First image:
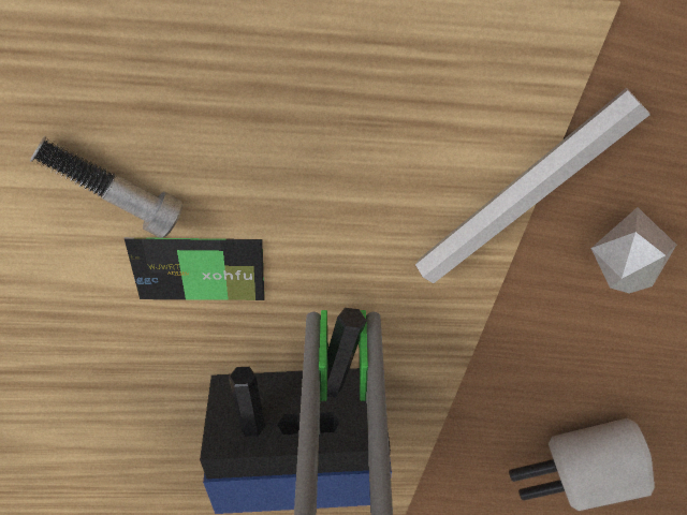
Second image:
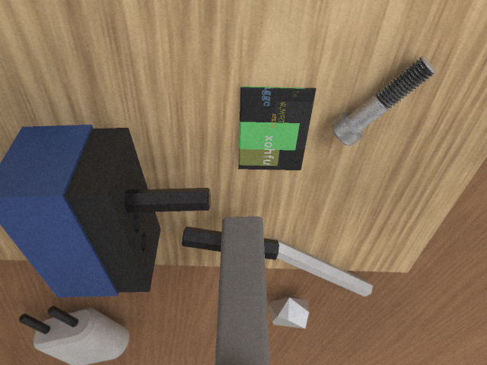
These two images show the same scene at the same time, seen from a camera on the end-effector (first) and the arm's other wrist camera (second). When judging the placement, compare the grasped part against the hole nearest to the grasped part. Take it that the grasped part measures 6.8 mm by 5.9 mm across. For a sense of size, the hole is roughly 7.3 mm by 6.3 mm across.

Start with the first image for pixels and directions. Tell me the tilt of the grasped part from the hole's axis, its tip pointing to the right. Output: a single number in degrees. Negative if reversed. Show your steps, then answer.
Tip at (329, 387)
30 mm back along its center line: (350, 323)
If it were straight, that would be at (327, 314)
The difference has a component of 22.4 px to the right
At about 4.33 px/mm, that's 22.4 / 4.33 = 5.2 mm
Its rear end leans asin(5.2 / 30) = 10° that way, so its tip points to the left
Answer: -10

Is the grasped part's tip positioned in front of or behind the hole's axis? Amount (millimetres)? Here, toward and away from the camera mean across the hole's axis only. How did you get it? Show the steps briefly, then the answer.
The first image: tip at (329, 387), hole at (327, 422)
The second image: tip at (183, 236), hole at (143, 241)
Let g be the gap along the axis, d the offset away from the first image's camera, and s the offset to the right in the first image
s ≈ 1.0 mm
In the first image it looks 8.9 mm out along the axis: 0.5 g + 0.86 d = 8.9
In the second image it looks 13.1 mm out along the axis: 0.96 g + 0.16 d + 0.22 s = 13.1
Solving: g = 12.9 mm, d = 2.8 mm
Answer: Behind, 2.8 mm

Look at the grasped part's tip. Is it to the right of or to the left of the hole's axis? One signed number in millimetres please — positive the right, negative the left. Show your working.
Tip at (329, 387), hole at (327, 422)
Gap along the axis ≈ 12.9 mm
Pushed straight in, it lands at (330, 413)
Its miss has a component of 3.4 px to the right
Scale that way ≈ 3.54 px/mm
Offset = 3.4 / 3.54 = 1.0 mm
Answer: 1.0

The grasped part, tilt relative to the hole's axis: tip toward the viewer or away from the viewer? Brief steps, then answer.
If it were straight, the grasped part would be seen about 34° from end-on
It's seen about 30° from end-on
Its rear end leans 34 - 30 = 4° toward the viewer, so its tip points away from the viewer
Answer: Away

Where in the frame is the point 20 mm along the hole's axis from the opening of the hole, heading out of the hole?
(325, 381)

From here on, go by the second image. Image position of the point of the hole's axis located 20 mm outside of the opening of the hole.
(203, 240)

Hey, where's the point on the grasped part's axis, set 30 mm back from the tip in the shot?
(270, 249)

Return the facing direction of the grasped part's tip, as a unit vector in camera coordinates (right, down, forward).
[-0.99, -0.15, -0.03]

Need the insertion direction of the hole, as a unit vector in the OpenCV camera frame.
[-1.00, 0.03, 0.03]

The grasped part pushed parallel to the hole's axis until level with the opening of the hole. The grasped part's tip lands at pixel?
(145, 236)

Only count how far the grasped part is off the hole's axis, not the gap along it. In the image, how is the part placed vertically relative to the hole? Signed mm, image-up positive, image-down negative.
+1.7 mm

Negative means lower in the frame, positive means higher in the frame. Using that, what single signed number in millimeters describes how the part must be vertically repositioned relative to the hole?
-1.7 mm
